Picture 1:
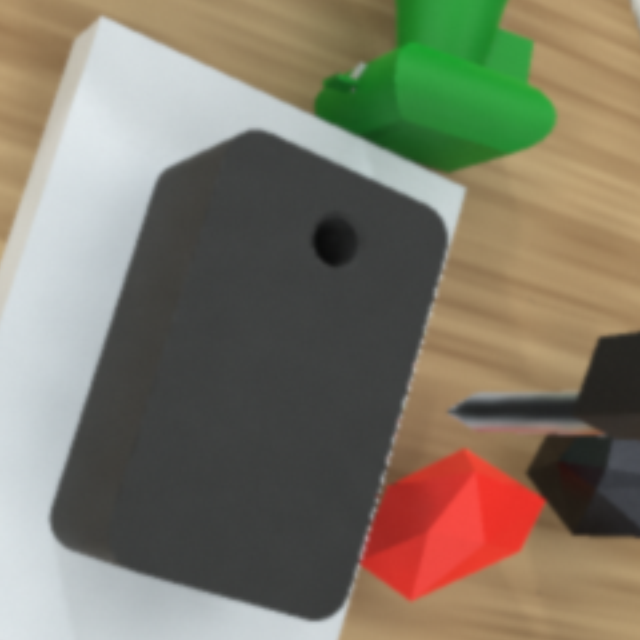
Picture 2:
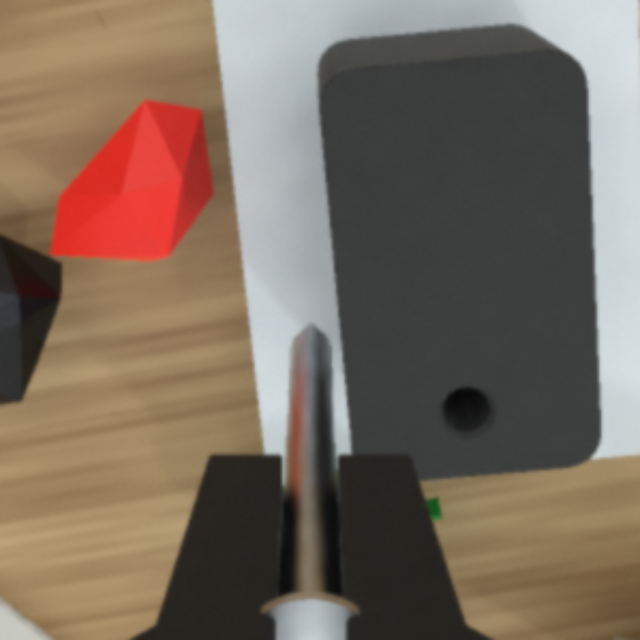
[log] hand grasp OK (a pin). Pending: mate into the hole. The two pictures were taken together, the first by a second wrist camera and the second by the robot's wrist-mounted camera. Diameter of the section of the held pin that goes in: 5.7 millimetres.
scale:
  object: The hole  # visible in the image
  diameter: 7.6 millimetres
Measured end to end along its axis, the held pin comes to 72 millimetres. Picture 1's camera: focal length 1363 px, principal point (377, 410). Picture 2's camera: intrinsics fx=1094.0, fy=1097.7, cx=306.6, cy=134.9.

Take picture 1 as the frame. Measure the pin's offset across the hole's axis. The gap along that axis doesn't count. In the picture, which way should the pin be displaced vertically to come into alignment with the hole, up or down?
Up

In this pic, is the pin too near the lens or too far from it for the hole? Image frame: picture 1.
Too far

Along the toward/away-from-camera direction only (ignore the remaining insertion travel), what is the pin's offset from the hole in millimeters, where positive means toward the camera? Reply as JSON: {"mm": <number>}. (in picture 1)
{"mm": -12}

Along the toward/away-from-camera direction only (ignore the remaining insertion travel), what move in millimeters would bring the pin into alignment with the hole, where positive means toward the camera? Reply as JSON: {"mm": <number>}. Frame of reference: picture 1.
{"mm": 12}
